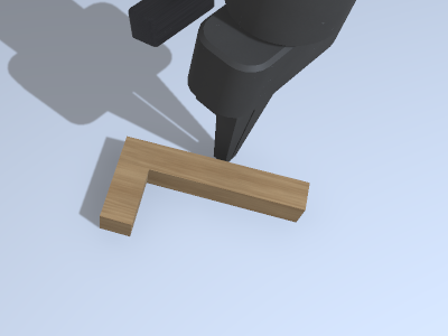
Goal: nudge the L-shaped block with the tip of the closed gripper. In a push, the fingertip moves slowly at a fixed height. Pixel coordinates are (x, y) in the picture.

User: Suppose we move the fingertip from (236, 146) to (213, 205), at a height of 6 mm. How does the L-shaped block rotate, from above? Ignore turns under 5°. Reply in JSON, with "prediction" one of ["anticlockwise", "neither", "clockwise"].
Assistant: {"prediction": "clockwise"}
